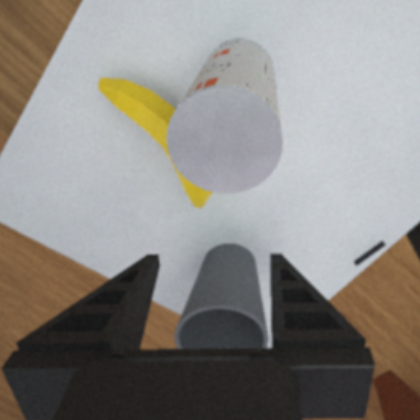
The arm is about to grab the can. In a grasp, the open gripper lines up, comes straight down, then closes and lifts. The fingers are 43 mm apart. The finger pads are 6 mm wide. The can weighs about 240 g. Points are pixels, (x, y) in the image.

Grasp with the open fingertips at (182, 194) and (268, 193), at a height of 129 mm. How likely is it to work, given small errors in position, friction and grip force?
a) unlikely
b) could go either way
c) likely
a
